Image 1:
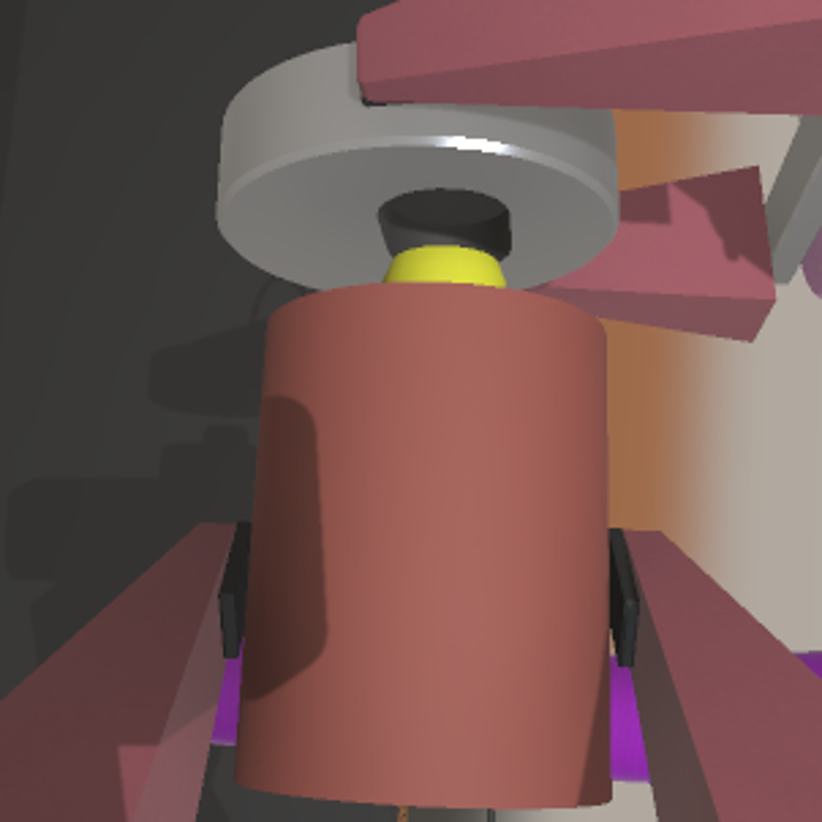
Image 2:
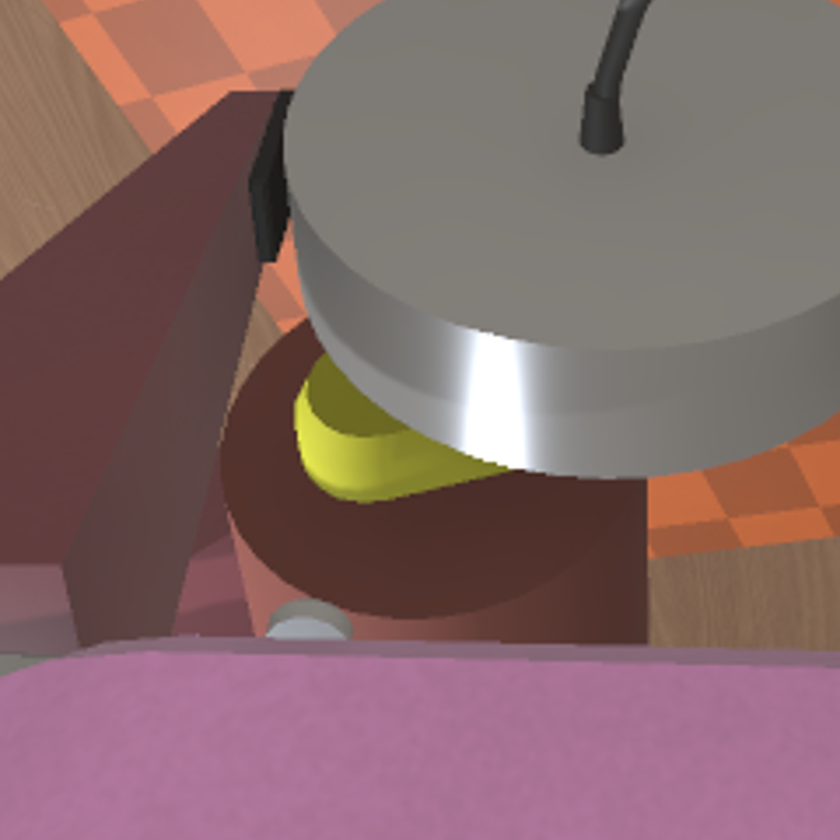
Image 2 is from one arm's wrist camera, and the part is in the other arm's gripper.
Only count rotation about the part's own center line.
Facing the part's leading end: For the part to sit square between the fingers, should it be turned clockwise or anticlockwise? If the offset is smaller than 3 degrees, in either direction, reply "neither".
Clockwise

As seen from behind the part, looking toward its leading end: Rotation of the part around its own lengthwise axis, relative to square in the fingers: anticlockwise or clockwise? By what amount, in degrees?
10.8 degrees clockwise

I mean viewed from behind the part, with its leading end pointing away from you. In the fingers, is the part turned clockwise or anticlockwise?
Clockwise
